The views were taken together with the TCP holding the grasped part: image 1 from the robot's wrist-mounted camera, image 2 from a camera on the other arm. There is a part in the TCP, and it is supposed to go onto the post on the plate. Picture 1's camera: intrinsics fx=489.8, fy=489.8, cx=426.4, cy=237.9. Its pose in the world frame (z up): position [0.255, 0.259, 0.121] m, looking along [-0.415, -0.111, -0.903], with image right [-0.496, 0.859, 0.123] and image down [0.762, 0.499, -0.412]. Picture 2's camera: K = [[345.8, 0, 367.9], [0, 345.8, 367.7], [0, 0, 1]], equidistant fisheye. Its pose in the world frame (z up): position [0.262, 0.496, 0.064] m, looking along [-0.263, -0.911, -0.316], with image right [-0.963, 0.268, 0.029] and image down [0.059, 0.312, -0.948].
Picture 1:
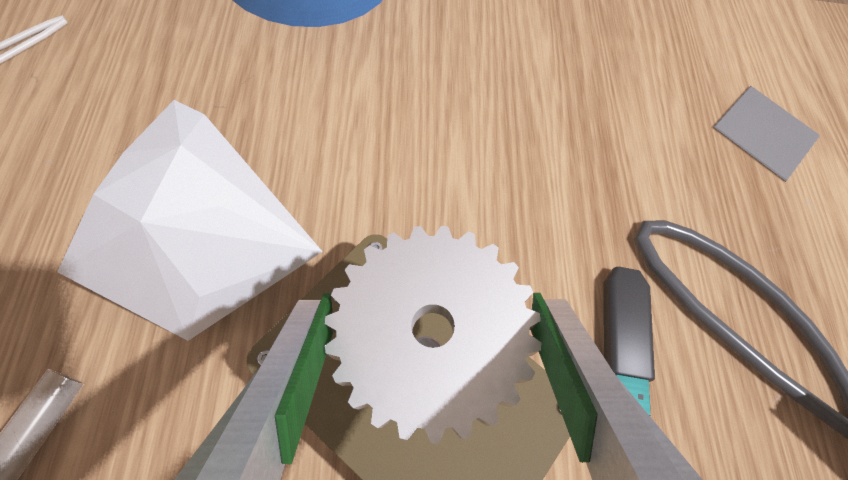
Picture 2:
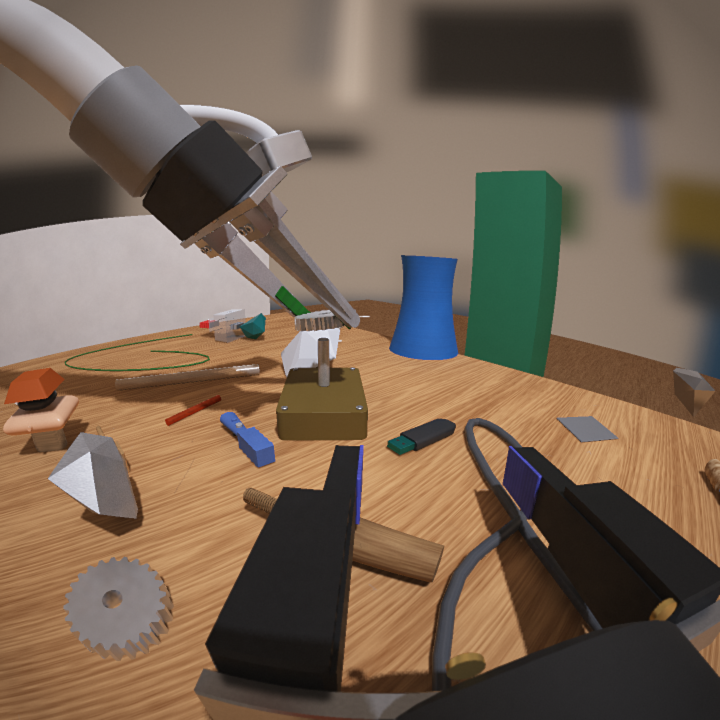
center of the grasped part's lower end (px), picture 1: (432, 333)
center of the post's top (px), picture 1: (427, 353)
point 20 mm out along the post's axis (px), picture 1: (440, 332)
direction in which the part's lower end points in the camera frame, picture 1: [0.00, 0.36, 0.93]
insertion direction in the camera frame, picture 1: [-0.12, 0.41, 0.90]
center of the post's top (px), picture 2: (323, 338)
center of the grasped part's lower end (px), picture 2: (326, 325)
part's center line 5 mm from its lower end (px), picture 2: (325, 318)
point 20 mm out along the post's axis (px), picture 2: (323, 310)
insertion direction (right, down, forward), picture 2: [-0.03, 0.95, 0.32]
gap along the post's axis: 0.0095 m
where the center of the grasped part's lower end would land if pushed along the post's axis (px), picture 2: (326, 338)
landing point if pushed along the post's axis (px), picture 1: (427, 342)
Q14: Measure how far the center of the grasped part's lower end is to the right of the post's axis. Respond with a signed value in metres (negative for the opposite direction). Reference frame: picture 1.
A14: -0.0001
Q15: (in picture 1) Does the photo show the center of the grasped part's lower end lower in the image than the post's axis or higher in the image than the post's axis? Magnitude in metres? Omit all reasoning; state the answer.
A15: 0.0025 m higher
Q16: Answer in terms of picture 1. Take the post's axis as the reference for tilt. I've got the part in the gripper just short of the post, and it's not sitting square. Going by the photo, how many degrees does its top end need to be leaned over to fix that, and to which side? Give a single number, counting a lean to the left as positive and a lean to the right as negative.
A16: -7°
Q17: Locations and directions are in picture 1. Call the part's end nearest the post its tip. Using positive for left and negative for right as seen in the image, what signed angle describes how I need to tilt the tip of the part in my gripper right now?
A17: 7°
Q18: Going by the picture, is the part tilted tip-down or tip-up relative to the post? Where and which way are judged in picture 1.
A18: tip-up
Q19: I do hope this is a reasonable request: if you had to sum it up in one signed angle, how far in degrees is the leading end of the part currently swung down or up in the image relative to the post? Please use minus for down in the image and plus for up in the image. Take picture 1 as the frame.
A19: +4°
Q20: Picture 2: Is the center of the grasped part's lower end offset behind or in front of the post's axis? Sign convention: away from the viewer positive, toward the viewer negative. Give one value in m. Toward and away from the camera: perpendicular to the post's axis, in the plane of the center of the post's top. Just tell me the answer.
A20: 0.0017
